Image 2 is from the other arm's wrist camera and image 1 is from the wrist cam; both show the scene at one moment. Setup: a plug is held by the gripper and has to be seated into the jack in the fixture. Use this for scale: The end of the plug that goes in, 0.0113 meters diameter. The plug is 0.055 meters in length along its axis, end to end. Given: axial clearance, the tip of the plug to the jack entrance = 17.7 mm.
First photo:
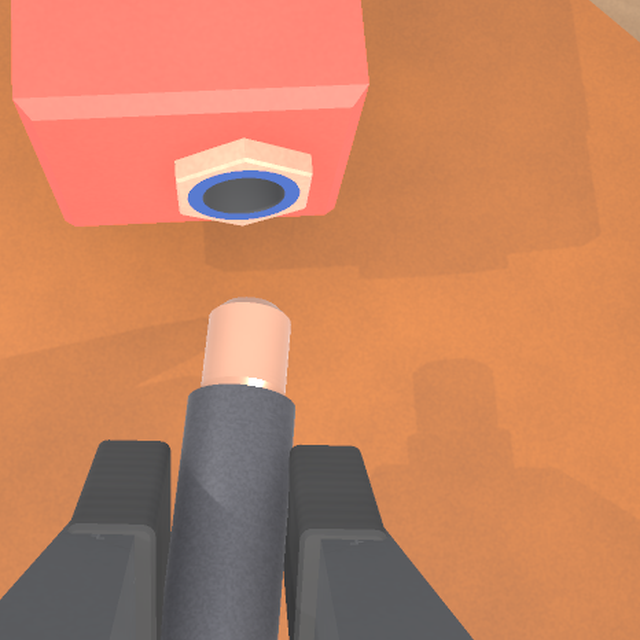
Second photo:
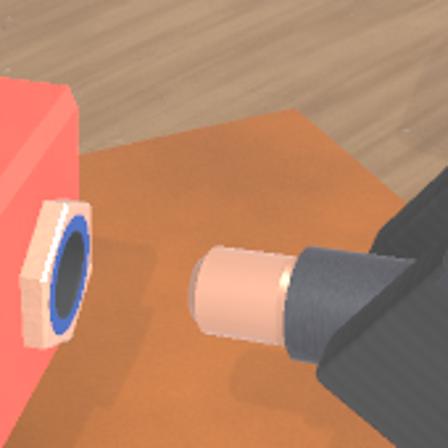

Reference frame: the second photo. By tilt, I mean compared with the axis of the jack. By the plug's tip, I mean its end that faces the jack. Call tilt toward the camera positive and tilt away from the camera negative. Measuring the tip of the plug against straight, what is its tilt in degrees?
-13°
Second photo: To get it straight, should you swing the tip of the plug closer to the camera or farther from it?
closer
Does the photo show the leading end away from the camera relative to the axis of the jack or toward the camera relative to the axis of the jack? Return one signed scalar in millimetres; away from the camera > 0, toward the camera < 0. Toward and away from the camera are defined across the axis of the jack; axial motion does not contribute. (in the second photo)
-1.1
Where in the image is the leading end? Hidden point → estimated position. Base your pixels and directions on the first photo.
[251, 310]
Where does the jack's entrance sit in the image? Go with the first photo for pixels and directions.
[243, 196]
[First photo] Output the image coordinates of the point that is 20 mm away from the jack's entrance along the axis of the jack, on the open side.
[252, 329]
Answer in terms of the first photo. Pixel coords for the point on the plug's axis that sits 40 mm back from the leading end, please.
[221, 603]
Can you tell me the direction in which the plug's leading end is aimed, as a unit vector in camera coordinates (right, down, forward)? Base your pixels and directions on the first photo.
[0.09, -0.93, 0.36]
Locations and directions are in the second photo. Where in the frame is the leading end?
[201, 288]
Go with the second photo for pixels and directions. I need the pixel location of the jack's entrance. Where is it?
[69, 274]
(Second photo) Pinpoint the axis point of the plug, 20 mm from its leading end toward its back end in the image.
[350, 310]
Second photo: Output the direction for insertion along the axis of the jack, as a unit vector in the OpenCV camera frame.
[-0.96, -0.20, 0.21]
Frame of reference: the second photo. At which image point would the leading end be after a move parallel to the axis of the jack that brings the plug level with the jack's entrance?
[69, 265]
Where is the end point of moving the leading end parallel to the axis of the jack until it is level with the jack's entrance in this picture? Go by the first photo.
[243, 191]
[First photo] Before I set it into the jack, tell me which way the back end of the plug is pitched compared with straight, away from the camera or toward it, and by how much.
Toward the camera by 10°
